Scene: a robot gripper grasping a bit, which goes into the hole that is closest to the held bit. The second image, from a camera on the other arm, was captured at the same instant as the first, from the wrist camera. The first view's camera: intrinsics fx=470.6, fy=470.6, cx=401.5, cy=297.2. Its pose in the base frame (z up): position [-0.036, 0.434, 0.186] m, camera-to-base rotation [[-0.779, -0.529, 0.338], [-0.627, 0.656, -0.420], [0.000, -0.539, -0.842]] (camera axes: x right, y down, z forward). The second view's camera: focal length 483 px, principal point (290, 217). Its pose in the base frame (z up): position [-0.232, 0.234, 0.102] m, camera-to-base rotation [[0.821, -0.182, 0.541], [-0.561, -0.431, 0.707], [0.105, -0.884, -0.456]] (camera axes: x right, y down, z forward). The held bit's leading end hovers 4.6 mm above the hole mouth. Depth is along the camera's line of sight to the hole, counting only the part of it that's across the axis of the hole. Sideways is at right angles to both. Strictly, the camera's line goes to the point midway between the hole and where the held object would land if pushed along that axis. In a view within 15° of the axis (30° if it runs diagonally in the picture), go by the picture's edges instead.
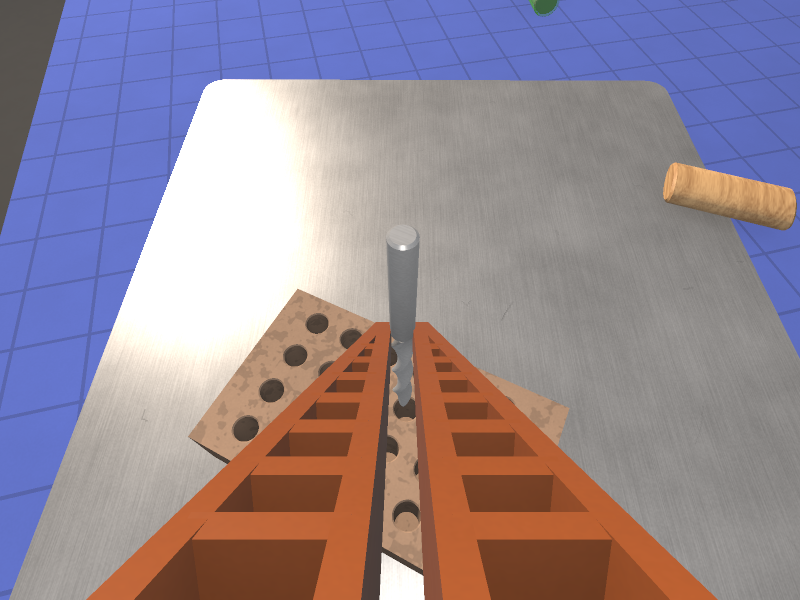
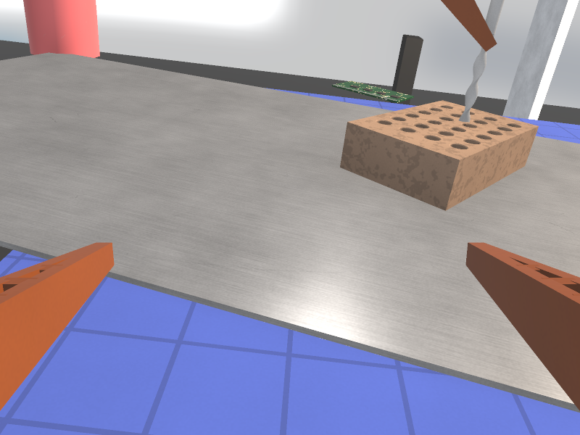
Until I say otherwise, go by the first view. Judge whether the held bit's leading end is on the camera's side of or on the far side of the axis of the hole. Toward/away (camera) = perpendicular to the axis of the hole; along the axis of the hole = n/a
far side

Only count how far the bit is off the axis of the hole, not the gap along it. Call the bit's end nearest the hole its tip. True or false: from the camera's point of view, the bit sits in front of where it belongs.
False

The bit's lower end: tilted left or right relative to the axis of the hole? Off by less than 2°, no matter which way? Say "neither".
neither

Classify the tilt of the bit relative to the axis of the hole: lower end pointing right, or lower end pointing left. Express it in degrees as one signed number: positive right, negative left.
0

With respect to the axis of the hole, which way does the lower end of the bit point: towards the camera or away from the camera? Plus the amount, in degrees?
0°

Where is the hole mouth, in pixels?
(406, 408)

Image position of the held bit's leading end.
(402, 397)

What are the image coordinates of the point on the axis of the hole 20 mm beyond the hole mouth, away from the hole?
(406, 386)

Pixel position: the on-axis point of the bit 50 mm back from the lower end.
(402, 322)

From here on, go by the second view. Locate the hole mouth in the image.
(457, 129)

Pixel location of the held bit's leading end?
(464, 121)

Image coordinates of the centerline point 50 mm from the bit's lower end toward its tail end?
(491, 24)

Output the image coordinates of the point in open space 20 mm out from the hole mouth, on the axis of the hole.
(467, 92)

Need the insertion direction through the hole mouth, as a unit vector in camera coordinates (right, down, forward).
[-0.10, 0.88, 0.46]

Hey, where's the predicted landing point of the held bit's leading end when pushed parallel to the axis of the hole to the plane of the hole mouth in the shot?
(461, 129)

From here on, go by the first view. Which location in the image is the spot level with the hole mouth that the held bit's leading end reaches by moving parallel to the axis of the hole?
(402, 402)

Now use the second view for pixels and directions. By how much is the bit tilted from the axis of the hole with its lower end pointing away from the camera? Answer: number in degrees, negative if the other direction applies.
0
